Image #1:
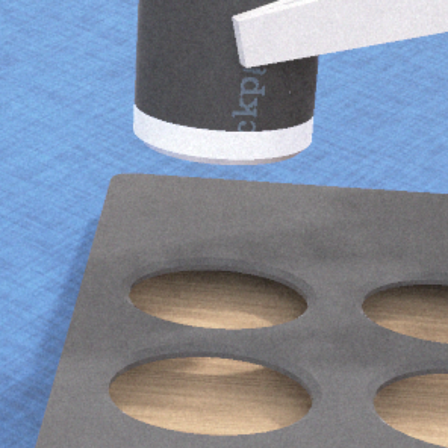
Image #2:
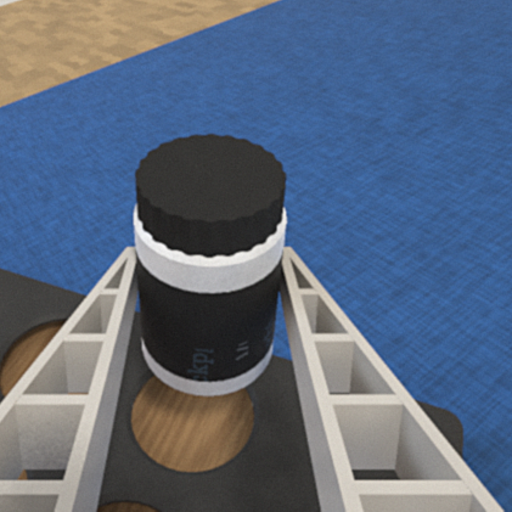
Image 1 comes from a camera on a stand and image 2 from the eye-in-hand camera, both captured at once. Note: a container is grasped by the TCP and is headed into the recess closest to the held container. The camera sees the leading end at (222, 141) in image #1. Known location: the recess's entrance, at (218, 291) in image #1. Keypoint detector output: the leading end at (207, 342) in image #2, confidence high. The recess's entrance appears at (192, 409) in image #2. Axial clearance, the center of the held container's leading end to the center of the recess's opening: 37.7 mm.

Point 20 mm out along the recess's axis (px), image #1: (223, 216)
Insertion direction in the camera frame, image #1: [-0.06, 0.89, 0.44]
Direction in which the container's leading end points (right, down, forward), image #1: [-0.06, 0.90, 0.44]
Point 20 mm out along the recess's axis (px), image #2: (192, 374)
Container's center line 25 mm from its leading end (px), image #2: (208, 289)
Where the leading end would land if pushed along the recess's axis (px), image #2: (206, 410)
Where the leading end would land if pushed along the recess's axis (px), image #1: (213, 284)
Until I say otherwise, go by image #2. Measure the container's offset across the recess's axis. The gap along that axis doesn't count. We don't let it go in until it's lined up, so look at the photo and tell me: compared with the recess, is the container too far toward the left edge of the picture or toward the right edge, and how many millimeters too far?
Toward the right edge, 5 mm
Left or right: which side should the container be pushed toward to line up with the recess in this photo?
left
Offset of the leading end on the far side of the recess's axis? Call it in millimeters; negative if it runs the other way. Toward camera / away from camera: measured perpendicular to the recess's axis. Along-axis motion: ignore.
0
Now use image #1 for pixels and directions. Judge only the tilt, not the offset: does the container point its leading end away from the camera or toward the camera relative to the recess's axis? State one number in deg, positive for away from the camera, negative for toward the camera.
0
